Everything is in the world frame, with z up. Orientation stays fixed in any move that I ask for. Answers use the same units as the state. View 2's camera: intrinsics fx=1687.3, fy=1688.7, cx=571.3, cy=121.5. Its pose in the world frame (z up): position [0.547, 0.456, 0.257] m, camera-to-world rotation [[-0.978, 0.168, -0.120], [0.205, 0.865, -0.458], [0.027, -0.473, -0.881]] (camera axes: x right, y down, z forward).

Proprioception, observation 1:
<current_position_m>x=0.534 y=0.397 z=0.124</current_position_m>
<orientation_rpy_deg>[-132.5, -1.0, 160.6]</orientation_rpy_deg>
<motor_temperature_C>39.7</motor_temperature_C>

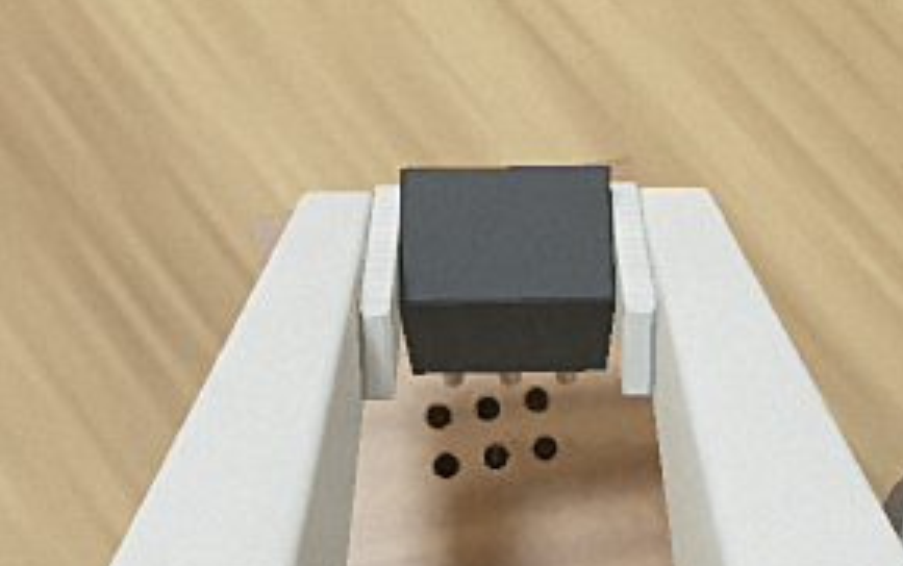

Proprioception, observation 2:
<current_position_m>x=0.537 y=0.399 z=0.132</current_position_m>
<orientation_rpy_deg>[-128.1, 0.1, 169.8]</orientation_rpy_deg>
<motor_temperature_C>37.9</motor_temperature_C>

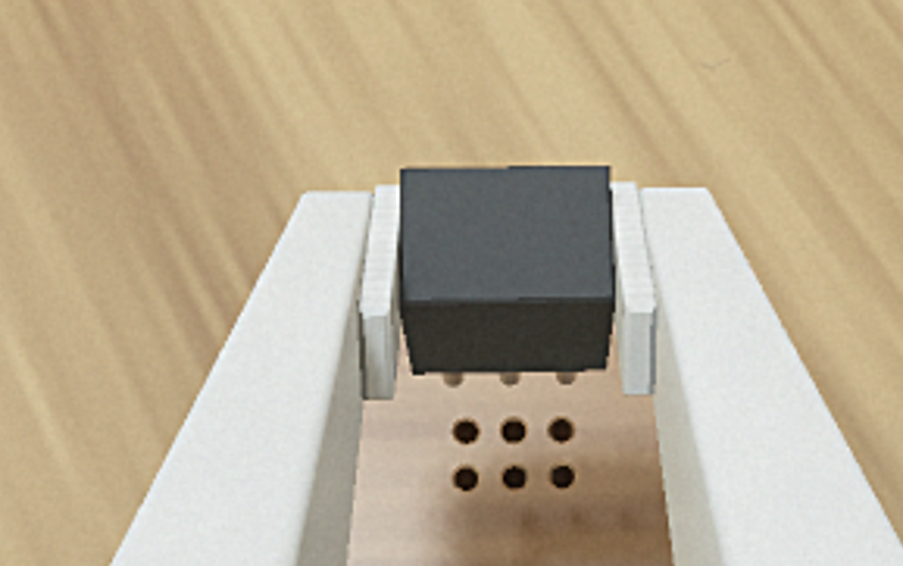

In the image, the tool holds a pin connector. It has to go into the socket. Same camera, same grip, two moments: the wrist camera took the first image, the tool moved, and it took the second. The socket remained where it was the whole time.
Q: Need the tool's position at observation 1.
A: x=0.534 y=0.397 z=0.124

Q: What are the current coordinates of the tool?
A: x=0.537 y=0.399 z=0.132

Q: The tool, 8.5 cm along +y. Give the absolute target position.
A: x=0.537 y=0.484 z=0.132
